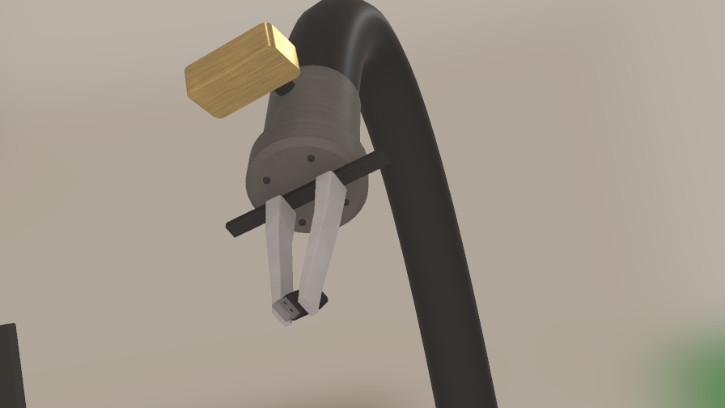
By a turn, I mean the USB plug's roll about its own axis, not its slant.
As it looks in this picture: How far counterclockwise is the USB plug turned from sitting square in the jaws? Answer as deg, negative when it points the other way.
21

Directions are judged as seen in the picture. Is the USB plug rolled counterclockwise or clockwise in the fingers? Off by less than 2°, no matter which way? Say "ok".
Counterclockwise

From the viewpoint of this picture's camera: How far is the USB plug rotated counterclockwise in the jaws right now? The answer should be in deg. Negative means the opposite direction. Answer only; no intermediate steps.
21

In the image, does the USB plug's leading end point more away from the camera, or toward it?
Toward
